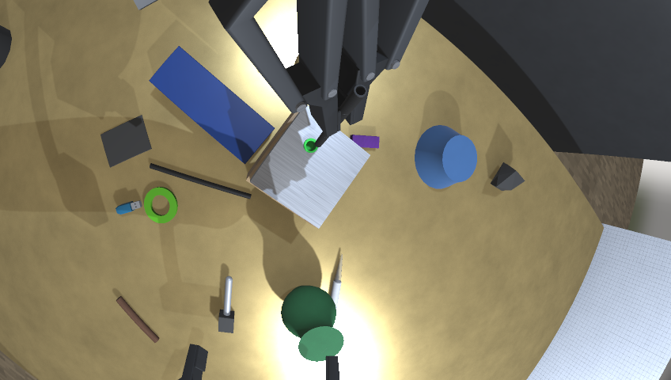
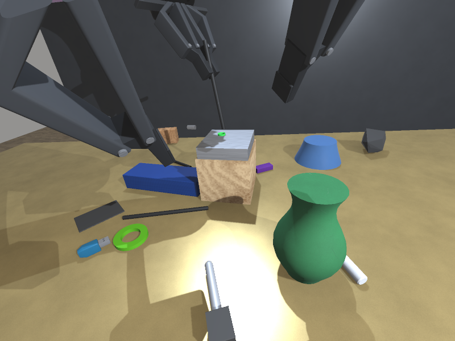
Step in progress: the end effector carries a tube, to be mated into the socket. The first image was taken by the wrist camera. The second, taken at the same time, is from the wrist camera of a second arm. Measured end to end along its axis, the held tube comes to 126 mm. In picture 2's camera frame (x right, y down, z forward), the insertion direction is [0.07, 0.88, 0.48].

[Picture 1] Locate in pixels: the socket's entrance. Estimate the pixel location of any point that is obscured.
[311, 145]
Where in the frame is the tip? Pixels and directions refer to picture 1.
[318, 143]
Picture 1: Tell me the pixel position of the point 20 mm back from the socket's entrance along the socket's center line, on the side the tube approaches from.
[316, 145]
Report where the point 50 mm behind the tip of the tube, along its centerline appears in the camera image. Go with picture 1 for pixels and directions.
[328, 130]
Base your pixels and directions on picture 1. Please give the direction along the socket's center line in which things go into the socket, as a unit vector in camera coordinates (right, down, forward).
[-0.28, -0.12, 0.95]
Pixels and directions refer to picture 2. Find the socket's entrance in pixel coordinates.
[221, 133]
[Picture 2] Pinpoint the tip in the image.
[223, 128]
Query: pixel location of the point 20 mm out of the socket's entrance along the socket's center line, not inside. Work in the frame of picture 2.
[220, 121]
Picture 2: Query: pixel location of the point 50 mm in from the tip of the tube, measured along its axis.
[216, 96]
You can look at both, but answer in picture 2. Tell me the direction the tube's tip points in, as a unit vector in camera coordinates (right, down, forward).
[0.20, 0.91, 0.35]
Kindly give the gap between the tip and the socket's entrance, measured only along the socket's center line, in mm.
6.2 mm
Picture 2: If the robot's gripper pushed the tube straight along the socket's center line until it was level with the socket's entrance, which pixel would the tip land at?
[223, 132]
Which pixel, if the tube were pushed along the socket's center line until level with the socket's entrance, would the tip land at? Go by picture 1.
[316, 143]
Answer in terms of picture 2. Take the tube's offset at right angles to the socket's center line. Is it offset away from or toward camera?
Away
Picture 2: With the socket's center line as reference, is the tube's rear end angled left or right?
Left
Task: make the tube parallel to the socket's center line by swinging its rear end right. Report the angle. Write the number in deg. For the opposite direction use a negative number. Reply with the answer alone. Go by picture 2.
8
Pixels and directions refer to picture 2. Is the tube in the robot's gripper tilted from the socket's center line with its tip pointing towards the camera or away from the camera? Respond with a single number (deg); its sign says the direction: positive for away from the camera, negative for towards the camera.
-8
